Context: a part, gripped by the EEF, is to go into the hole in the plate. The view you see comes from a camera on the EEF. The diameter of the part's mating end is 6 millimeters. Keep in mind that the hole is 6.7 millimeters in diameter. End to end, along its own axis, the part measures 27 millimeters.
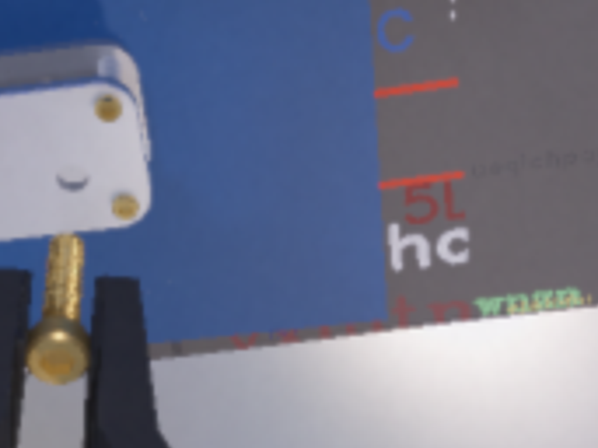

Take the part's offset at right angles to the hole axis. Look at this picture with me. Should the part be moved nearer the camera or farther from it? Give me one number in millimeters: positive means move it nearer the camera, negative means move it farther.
-8.3 mm
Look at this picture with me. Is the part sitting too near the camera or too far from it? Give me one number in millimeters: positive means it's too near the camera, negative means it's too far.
+8.3 mm
